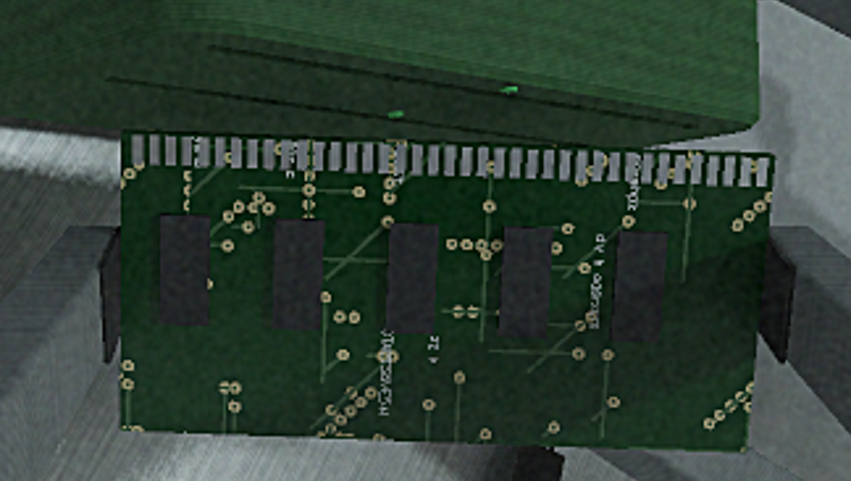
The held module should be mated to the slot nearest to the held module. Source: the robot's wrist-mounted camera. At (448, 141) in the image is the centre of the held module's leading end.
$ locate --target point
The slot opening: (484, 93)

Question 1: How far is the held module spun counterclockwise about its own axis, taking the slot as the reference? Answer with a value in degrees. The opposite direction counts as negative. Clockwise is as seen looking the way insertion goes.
38
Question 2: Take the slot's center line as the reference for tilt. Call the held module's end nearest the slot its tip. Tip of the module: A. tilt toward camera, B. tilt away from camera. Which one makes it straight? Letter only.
B
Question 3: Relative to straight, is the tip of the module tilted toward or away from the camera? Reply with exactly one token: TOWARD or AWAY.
TOWARD
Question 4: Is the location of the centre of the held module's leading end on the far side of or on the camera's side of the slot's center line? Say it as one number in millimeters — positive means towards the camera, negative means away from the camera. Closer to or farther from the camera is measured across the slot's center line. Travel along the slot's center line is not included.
-1
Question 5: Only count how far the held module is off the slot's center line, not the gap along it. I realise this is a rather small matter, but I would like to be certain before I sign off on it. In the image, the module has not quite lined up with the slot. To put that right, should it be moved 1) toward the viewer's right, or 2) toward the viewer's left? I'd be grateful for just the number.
1
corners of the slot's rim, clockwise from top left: (204, 50), (219, 45), (699, 125), (683, 128)
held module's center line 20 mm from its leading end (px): (440, 300)
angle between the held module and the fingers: 83 degrees
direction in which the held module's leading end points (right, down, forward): [0.04, -0.98, -0.21]
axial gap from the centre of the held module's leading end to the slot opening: 6 mm
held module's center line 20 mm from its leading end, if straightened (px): (449, 306)
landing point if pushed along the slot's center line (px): (447, 94)
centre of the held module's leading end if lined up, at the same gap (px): (485, 140)
